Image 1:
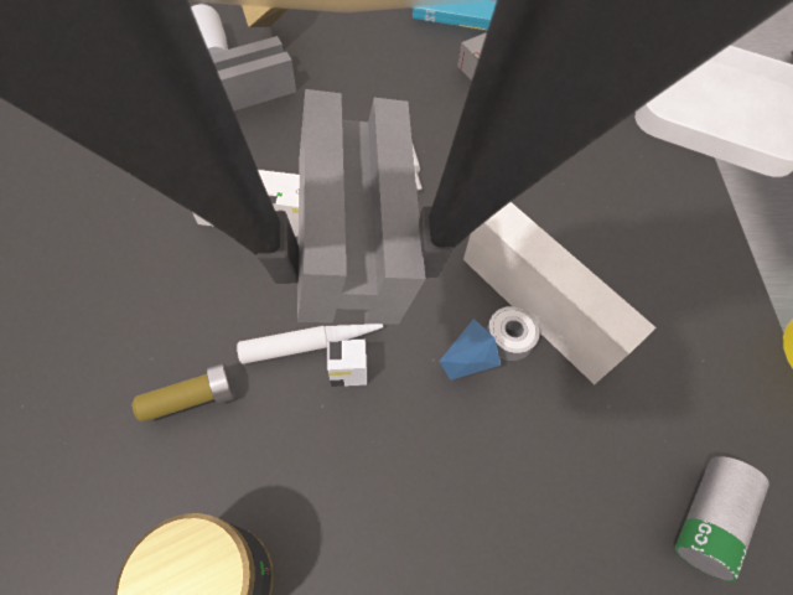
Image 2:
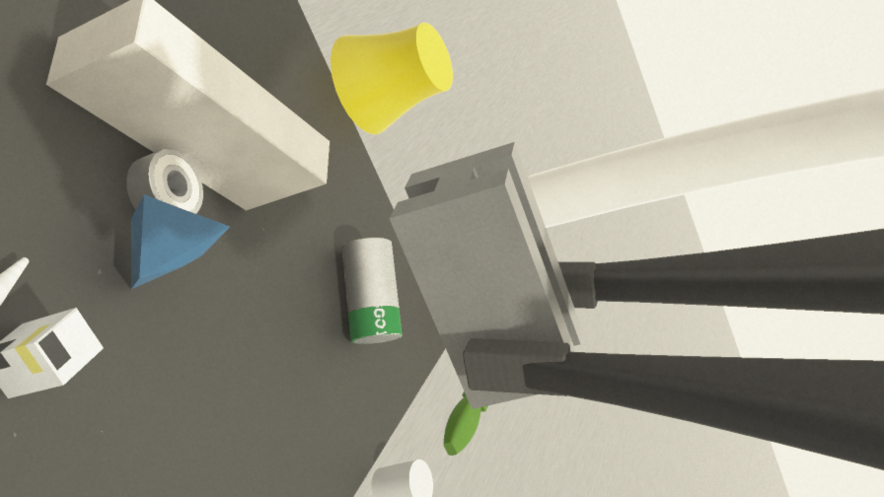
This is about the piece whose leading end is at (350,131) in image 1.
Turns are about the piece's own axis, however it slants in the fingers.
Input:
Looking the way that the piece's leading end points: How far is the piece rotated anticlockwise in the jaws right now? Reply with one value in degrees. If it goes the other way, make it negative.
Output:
-9.9
